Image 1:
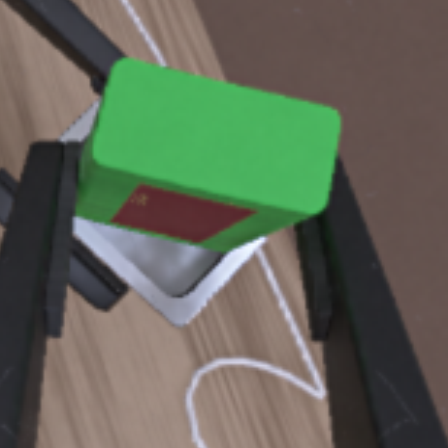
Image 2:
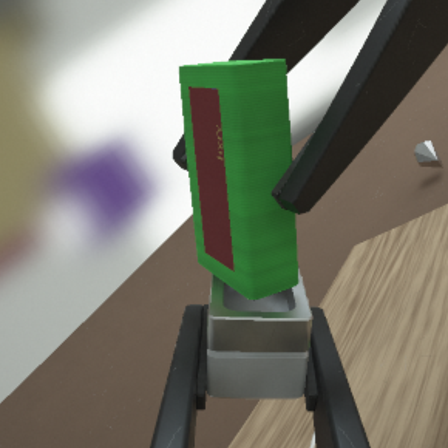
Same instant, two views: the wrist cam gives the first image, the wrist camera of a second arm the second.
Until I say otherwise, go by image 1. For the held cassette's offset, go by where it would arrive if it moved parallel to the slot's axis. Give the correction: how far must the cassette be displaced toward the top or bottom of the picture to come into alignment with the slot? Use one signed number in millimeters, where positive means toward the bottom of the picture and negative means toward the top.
+1.9 mm
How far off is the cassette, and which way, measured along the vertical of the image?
1.9 mm toward the top
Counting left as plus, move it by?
2.6 mm
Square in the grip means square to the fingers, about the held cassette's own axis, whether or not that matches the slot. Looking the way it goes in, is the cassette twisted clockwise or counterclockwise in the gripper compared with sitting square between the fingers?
It's twisted clockwise in the gripper.
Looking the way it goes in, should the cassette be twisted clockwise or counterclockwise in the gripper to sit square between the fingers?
It should be twisted counterclockwise in the gripper.
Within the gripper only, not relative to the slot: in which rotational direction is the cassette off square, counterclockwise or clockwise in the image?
Clockwise
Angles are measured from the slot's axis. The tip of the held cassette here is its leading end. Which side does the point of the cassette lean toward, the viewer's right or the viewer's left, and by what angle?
The viewer's left, 4.2°
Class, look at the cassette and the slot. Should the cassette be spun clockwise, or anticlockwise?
clockwise
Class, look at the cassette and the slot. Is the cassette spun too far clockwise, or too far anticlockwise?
anticlockwise
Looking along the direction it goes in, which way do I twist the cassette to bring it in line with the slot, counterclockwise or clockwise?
Twist it 29.7° clockwise.
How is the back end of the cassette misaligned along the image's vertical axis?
Tilted up
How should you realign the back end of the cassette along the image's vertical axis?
Tilt it down
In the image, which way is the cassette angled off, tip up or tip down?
Tip down
